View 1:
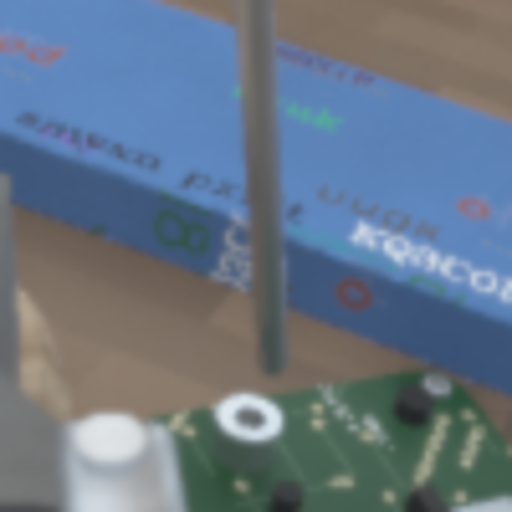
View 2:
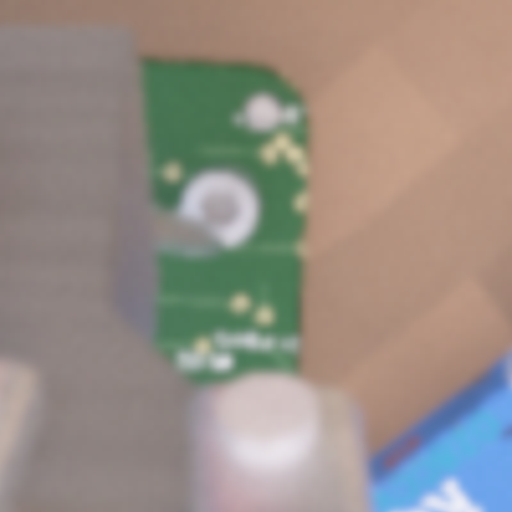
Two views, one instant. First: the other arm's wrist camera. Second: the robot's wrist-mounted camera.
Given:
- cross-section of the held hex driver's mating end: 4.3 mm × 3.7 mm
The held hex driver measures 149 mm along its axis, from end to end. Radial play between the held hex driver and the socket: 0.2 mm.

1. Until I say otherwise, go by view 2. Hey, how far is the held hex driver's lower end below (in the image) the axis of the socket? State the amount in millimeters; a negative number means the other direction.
1.6
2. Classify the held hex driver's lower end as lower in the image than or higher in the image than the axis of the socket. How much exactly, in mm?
lower, 1.6 mm
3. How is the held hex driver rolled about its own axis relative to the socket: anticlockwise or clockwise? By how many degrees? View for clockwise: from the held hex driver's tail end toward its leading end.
Can't tell exactly from this view: somewhere between 2° clockwise and 32° anticlockwise. I'd look again from closer, or from another side.
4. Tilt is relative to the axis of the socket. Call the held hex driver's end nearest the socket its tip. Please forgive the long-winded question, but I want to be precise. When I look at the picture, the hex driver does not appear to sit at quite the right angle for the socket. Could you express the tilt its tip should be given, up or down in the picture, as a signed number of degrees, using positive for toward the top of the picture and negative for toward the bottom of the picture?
+15°
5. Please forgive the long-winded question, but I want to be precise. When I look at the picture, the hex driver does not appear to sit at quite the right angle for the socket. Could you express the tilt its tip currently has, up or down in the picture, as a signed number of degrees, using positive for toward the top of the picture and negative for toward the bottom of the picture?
-15°
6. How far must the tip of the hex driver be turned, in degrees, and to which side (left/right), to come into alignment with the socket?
3 degrees, left
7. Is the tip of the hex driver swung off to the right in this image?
Yes.
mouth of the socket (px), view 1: (249, 417)
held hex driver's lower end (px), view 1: (272, 366)
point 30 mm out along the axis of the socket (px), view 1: (292, 234)
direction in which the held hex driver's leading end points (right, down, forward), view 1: [0.11, 0.63, 0.77]
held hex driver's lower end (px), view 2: (209, 239)
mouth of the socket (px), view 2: (219, 209)
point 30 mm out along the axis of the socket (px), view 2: (187, 272)
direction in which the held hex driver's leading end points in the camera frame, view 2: [0.12, -0.03, 0.99]
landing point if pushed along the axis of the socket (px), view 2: (218, 222)
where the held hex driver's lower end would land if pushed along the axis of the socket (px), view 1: (260, 415)
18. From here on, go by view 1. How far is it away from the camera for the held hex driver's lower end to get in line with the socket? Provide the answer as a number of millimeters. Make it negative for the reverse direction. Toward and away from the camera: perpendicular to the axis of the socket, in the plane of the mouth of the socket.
-0.8
